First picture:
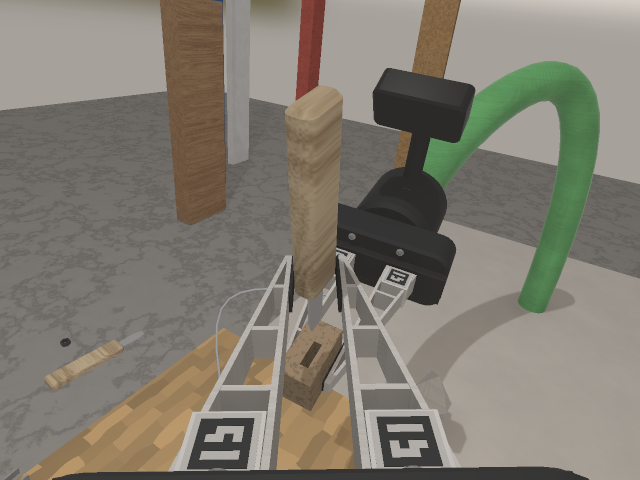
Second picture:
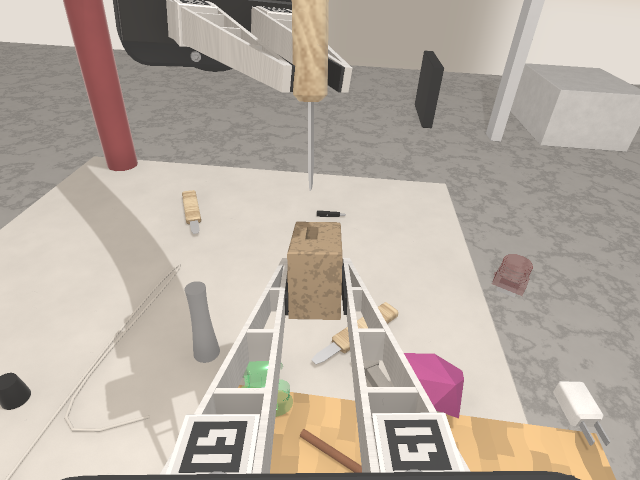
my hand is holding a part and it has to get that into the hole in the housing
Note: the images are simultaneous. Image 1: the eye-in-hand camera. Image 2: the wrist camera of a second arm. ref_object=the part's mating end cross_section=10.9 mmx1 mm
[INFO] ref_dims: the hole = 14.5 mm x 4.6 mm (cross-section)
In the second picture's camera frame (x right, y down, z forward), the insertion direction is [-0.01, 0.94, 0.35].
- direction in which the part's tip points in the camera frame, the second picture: [-0.01, 0.94, 0.35]
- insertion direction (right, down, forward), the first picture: [-0.01, 0.73, 0.69]
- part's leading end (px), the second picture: (311,188)
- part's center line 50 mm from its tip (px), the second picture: (311,36)
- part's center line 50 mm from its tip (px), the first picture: (315,249)
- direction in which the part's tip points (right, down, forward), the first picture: [-0.01, 0.73, 0.69]
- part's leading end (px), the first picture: (315,326)
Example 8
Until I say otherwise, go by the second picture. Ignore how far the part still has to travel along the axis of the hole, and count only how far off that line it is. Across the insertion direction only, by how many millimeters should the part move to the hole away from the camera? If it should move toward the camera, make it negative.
+4.1 mm
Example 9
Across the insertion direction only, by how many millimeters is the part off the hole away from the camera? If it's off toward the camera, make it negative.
-4.1 mm
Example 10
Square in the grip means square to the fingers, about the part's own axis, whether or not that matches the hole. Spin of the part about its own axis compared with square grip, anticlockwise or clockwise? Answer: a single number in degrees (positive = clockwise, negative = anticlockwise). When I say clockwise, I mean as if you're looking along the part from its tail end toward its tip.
31
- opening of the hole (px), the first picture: (311,354)
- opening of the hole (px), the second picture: (312,233)
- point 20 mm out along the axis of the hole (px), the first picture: (310,330)
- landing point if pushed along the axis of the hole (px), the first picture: (315,347)
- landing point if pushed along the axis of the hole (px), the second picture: (311,236)
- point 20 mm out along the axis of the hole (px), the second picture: (312,182)
